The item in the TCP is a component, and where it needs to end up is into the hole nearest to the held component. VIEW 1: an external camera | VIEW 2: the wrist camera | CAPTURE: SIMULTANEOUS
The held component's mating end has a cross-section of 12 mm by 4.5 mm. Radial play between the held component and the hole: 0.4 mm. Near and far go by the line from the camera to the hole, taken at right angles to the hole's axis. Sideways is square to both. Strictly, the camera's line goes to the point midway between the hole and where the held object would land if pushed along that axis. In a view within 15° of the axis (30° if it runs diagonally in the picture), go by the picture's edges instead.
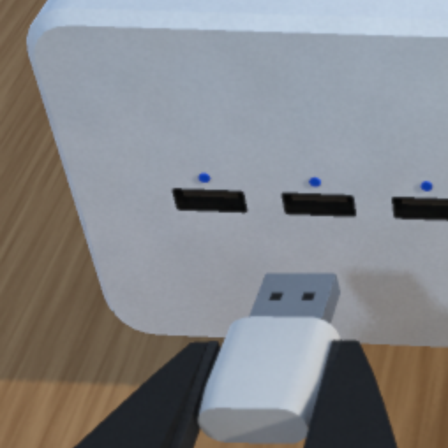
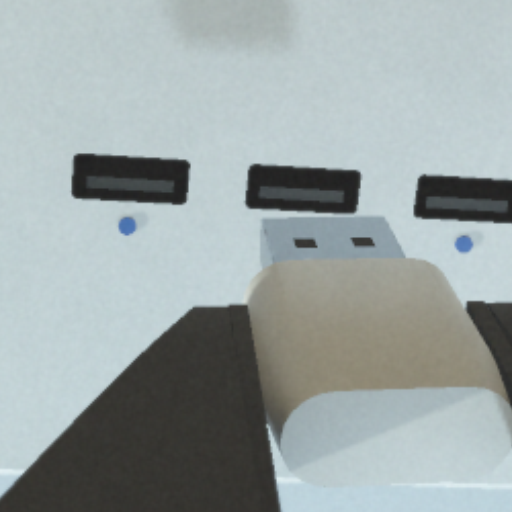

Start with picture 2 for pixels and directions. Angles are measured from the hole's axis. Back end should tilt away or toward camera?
toward
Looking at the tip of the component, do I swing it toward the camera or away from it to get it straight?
Away
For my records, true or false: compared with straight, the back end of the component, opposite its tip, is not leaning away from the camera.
False
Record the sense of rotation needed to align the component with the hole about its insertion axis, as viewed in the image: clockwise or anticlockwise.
clockwise
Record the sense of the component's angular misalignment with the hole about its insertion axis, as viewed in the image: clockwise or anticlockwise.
anticlockwise
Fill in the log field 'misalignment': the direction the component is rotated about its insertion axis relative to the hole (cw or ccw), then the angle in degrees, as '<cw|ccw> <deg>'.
ccw 4
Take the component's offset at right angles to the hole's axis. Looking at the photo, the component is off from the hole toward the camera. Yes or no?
Yes
